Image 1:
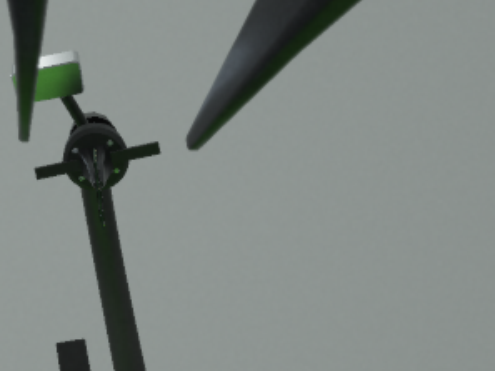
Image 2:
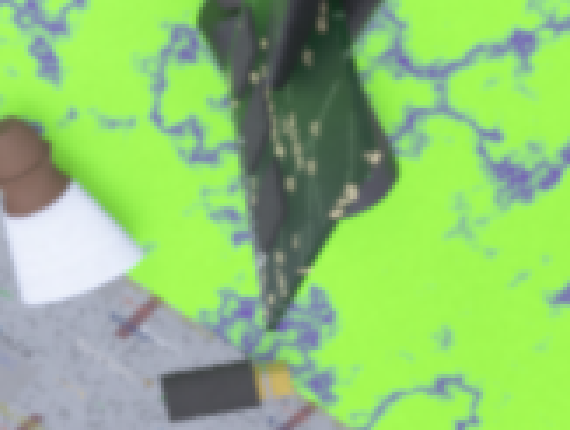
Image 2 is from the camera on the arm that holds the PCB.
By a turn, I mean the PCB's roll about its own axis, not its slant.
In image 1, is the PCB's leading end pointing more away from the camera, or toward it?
toward
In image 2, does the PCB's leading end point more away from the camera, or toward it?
away
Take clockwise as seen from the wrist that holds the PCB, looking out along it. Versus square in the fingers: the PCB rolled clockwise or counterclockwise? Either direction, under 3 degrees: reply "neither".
counterclockwise
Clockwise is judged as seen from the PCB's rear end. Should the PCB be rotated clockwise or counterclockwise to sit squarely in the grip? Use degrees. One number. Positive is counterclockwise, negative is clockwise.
-5.7
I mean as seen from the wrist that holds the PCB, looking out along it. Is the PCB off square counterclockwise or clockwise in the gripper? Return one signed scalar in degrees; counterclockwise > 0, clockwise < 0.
5.7
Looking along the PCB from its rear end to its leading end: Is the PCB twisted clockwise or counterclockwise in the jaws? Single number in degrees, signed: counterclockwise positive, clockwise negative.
5.7
